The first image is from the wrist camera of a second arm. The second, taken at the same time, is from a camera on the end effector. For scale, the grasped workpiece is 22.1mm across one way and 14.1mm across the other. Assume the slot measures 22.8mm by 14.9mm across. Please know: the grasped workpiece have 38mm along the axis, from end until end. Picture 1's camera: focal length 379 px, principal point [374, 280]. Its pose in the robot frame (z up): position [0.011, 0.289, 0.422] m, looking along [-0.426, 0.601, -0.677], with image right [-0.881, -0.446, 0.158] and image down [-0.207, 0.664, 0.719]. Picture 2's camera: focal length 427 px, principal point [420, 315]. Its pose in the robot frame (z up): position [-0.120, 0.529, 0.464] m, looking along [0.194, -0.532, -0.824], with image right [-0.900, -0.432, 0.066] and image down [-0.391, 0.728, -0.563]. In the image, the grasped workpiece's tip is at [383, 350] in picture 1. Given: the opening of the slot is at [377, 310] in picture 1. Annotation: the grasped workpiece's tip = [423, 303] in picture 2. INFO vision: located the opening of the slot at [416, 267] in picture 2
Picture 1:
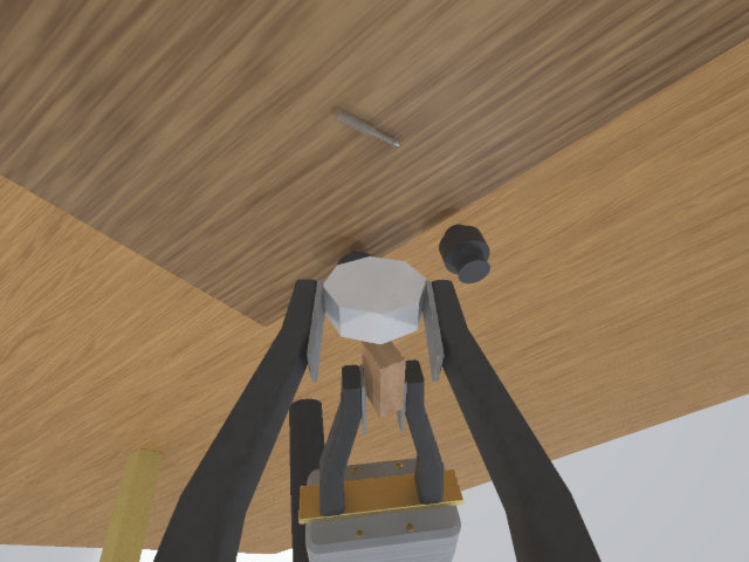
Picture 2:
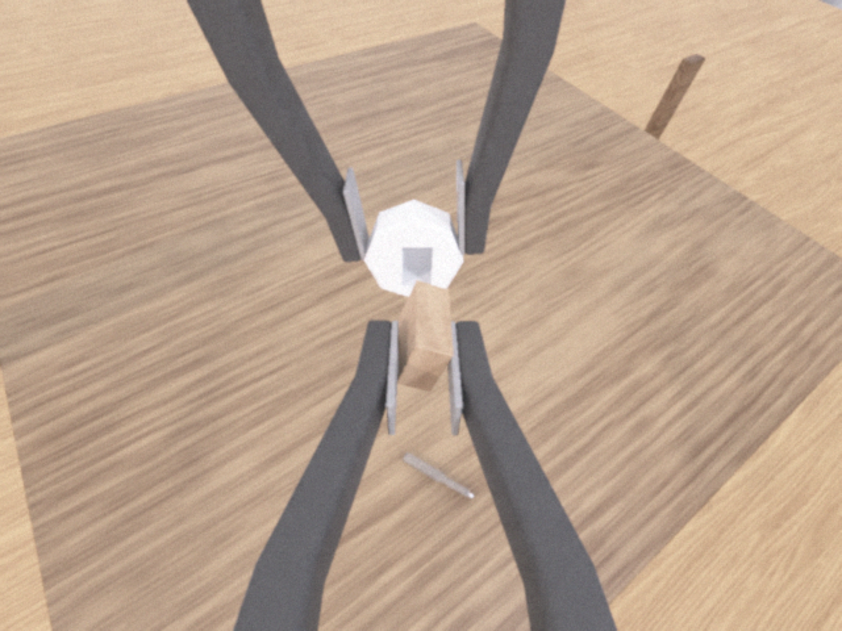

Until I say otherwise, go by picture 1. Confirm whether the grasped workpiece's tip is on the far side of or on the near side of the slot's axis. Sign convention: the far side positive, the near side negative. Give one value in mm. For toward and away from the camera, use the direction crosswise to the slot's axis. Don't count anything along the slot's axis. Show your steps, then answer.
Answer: Picture 1: tip at [383, 350], slot at [377, 310]
Picture 2: tip at [423, 303], slot at [416, 267]
Let g be the gap along the axis, d the offset away from picture 1's camera, and s the offset to the right in picture 1
s ≈ 2.8 mm
In picture 1 it looks 20.4 mm out along the axis: 0.79 g - 0.61 d + 0.01 s = 20.4
In picture 2 it looks 15.2 mm out along the axis: 0.58 g + 0.81 d - 0.1 s = 15.2
Solving: g = 26.1 mm, d = 0.4 mm
Answer: 0.4
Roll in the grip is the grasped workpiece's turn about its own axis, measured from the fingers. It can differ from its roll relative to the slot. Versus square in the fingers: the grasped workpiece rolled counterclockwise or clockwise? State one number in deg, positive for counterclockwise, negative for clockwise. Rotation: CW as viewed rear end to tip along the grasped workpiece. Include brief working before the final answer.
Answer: Across its tip, its midline runs from [370, 354] to [395, 345]
Square in the fingers, that would run from [369, 351] to [396, 348]
So it's rolled about 20° clockwise
Answer: -20
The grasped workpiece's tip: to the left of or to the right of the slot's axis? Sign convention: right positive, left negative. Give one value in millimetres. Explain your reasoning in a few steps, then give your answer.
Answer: Tip at [383, 350], slot at [377, 310]
Gap along the axis ≈ 26.0 mm
Pushed straight in, it lands at [383, 309]
Its miss has a component of 5.8 px right
Scale that way ≈ 2.1 px/mm
Offset = 5.8 / 2.1 = 2.8 mm
Answer: 2.8
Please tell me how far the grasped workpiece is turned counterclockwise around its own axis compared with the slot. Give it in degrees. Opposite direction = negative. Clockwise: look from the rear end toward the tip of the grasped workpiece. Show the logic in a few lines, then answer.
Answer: Across its tip, its midline runs from [370, 354] to [395, 345]
Matched to the slot, that would run from [369, 351] to [396, 348]
So it's rolled about 20° clockwise
Answer: -20
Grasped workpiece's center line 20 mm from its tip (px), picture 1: [382, 377]
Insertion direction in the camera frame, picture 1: [0.00, -0.84, -0.55]
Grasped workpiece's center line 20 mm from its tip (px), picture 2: [423, 336]
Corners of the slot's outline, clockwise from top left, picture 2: [400, 246], [433, 247], [431, 286], [401, 286]
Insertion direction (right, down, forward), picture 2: [0.00, -0.67, 0.74]
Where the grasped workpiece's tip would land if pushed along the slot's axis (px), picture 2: [422, 267]
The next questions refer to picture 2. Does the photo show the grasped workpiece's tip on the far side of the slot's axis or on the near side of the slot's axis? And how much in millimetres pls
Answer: 0.1 mm to the far side
